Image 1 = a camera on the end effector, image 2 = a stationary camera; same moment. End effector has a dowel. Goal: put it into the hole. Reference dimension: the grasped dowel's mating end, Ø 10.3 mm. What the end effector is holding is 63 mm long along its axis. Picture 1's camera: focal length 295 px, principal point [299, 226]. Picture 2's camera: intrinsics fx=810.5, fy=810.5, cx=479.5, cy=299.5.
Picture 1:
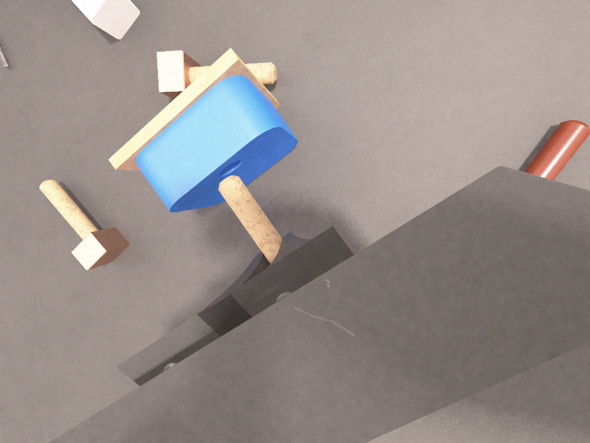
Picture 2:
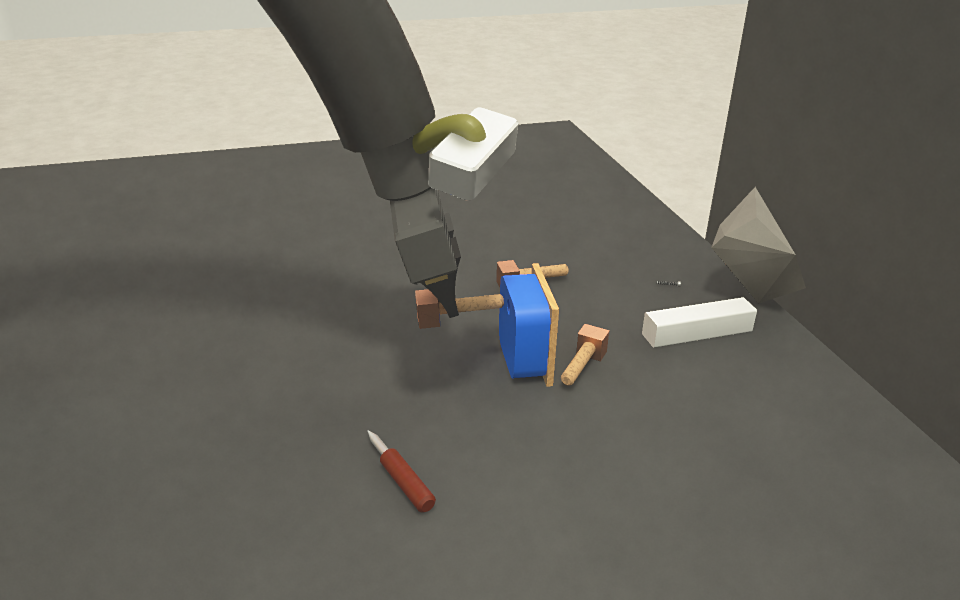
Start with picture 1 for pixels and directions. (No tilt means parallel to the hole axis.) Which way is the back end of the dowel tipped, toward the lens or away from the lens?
Away from the lens
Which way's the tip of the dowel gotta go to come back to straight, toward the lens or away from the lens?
Away
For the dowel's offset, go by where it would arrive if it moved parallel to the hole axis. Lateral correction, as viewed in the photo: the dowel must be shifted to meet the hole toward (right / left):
Right
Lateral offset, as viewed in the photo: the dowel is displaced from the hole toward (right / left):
Left
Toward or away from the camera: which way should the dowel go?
Away from the camera
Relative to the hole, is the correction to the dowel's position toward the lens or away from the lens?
Away from the lens
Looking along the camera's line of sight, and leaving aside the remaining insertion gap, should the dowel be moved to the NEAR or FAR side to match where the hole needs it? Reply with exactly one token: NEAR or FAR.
FAR
